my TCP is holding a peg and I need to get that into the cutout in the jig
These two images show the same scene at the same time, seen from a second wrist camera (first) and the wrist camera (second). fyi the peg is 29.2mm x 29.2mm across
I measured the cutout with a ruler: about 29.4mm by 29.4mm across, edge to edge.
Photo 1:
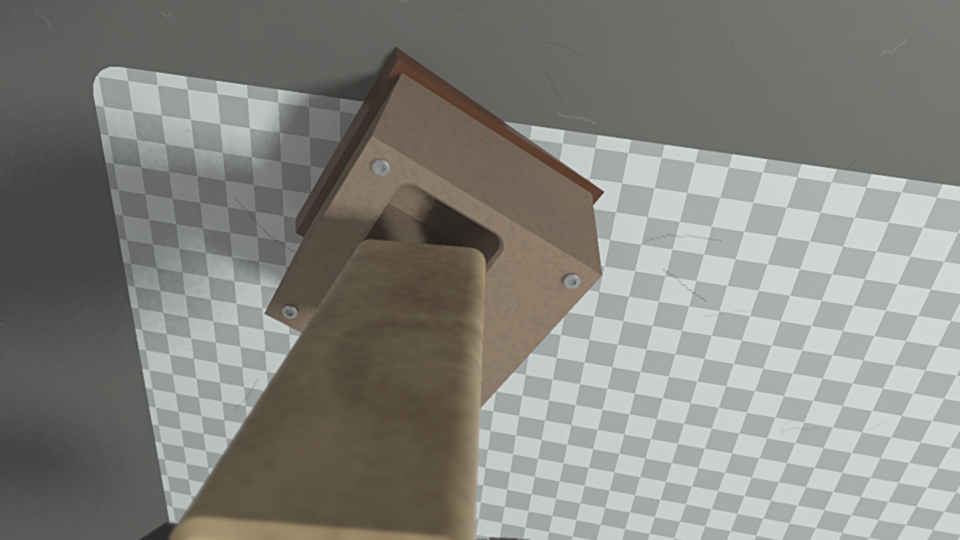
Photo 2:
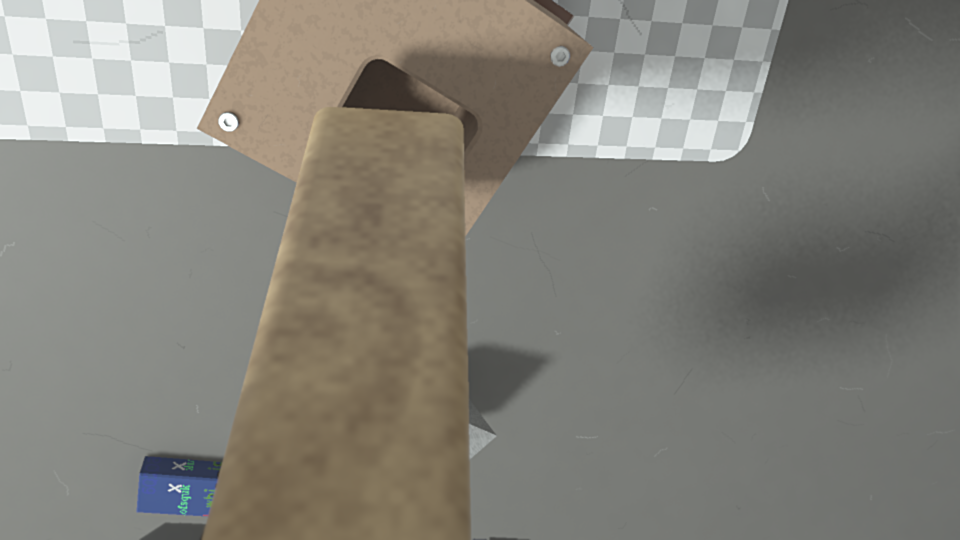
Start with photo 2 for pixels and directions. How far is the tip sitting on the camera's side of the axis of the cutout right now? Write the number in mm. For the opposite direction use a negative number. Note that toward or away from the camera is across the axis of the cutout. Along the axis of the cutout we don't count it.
0.3

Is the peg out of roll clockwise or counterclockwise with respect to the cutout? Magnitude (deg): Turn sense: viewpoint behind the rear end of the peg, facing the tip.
Counterclockwise, 28.8°

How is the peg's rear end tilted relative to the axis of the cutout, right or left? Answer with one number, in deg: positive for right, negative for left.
-0.5

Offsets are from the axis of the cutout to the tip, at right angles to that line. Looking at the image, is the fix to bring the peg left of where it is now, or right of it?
The fix is to bring it right.

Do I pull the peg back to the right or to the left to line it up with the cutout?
right

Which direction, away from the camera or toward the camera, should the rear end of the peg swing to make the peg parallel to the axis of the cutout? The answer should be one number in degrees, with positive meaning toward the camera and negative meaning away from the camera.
15.9

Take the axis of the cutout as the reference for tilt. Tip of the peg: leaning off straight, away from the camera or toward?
Toward
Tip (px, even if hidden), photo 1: [418, 303]
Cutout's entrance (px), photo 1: [424, 254]
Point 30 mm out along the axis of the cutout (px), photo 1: [407, 327]
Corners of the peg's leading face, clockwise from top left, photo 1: [361, 242], [481, 252], [471, 361], [358, 352]
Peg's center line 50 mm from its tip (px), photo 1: [388, 407]
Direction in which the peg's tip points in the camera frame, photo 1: [0.02, -0.30, 0.95]
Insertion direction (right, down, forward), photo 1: [0.07, -0.55, 0.83]
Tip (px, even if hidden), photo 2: [389, 169]
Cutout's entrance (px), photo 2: [397, 142]
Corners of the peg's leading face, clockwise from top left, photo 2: [320, 108], [458, 116], [450, 222], [327, 216]
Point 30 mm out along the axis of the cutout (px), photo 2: [393, 187]
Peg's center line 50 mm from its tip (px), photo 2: [369, 351]
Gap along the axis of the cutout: 20.3 mm
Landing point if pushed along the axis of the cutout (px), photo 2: [392, 140]
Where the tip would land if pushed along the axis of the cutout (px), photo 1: [429, 256]

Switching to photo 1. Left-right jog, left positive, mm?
1.2 mm

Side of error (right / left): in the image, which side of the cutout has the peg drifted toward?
Right
